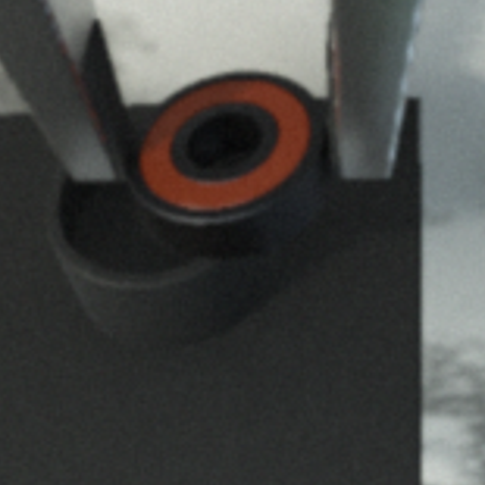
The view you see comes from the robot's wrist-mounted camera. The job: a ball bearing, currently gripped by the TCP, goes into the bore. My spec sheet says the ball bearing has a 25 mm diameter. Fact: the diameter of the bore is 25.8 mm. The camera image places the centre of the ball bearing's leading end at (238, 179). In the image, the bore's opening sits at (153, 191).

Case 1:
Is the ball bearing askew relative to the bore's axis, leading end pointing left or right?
right
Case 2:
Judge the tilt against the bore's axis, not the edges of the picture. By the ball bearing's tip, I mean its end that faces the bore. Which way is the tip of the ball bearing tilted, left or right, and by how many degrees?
Right, 5 degrees
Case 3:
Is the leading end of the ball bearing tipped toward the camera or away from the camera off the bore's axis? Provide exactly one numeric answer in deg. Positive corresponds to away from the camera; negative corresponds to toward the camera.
-3
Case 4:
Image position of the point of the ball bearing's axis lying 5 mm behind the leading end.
(228, 154)
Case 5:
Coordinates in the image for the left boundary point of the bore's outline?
(58, 220)
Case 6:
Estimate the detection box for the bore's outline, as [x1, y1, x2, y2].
[58, 117, 252, 273]
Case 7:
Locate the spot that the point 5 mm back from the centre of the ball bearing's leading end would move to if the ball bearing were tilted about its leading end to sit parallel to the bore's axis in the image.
(232, 155)
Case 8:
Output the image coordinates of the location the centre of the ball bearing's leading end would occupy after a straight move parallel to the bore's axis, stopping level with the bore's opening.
(239, 186)
